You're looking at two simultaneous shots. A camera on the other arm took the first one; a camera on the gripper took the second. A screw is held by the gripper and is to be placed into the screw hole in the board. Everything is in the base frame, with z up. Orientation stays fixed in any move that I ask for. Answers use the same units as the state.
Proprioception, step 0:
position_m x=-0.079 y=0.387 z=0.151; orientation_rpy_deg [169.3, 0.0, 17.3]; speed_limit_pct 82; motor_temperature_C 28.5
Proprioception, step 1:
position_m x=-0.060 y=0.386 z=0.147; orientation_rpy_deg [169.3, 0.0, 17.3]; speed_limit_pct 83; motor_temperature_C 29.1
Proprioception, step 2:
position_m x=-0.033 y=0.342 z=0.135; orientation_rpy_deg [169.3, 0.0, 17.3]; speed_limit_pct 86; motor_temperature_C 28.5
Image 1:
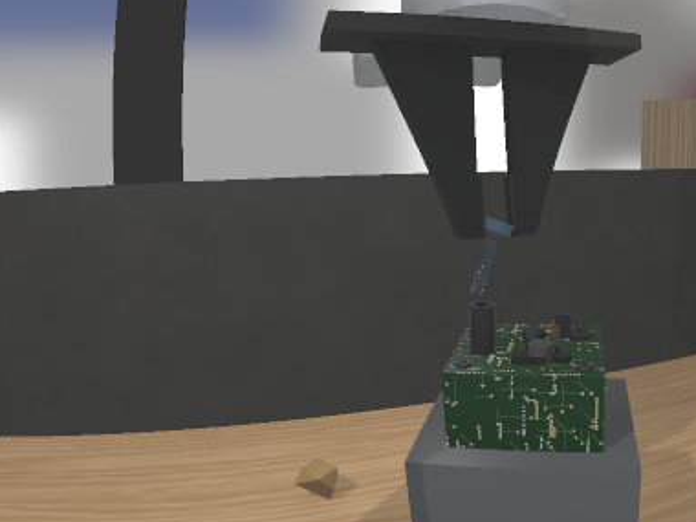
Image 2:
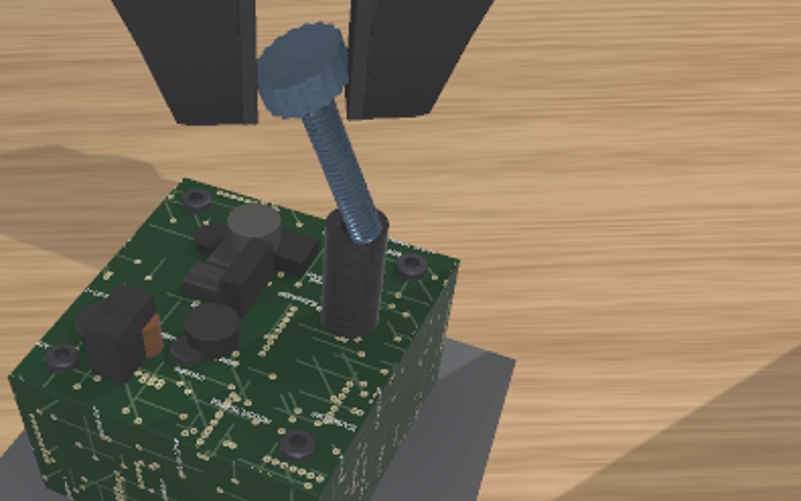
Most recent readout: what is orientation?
[169.3, 0.0, 17.3]
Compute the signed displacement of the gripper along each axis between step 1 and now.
x=0.027 y=-0.044 z=-0.012
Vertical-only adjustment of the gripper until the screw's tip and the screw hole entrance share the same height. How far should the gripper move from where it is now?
x=0.000 y=0.000 z=-0.002
